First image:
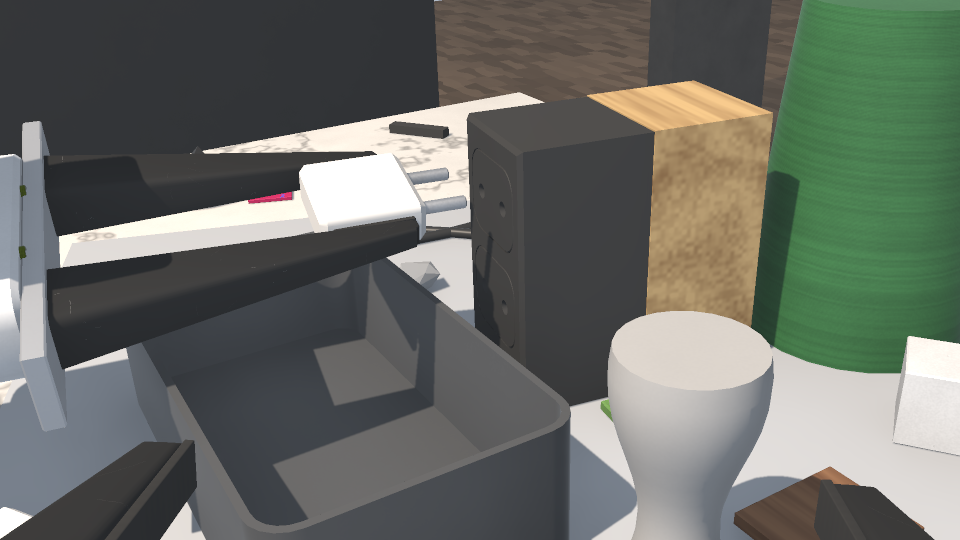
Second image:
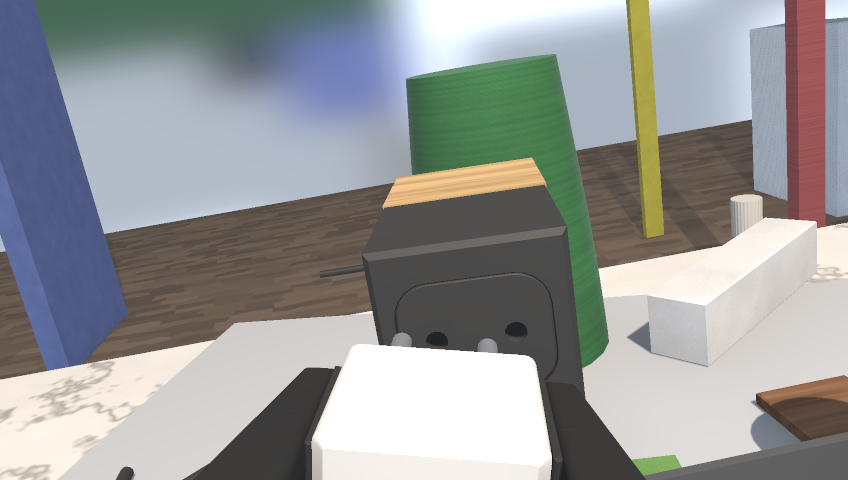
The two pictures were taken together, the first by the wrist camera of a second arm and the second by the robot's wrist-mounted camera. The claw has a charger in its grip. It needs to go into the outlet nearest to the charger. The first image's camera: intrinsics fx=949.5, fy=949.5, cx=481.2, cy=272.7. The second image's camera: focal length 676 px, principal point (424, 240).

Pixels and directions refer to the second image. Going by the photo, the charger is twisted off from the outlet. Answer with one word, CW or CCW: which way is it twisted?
CW
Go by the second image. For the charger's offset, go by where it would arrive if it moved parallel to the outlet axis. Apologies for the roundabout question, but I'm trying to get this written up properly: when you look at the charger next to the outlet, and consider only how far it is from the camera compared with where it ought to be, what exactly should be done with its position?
Move it farther from the camera
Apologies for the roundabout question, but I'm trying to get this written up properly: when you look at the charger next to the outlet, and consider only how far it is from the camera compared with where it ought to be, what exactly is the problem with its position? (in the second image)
It's too close to the camera
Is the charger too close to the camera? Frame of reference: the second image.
Yes.
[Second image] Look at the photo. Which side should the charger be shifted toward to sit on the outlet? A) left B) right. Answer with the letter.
B
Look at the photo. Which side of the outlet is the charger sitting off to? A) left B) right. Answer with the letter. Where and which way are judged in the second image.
A
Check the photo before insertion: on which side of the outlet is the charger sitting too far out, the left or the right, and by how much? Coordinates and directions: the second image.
The left, 7.3 mm
